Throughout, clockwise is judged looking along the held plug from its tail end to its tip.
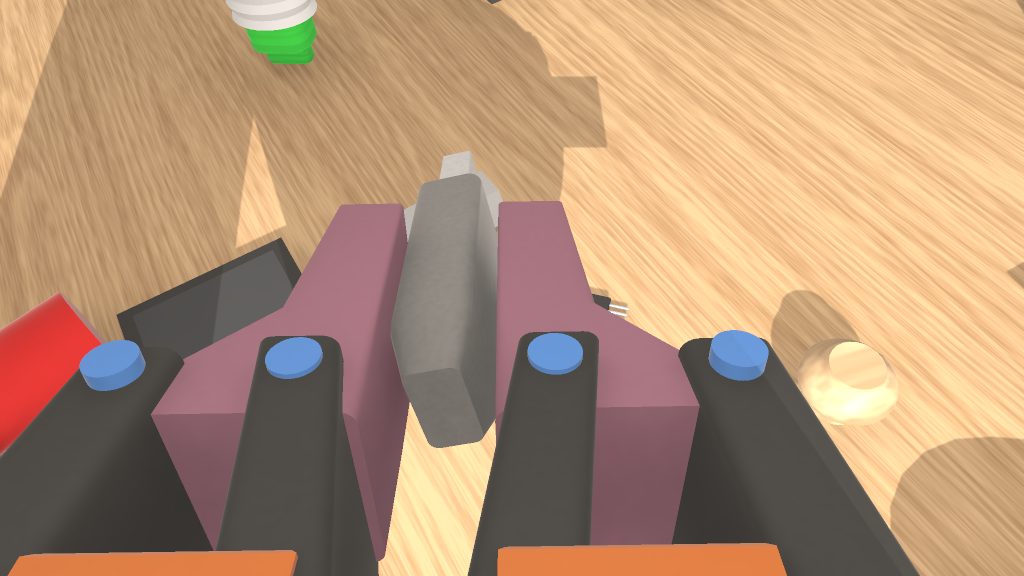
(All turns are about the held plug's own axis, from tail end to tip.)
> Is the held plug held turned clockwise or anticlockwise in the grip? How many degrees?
12° anticlockwise
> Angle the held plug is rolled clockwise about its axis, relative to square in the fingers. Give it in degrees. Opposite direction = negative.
-12
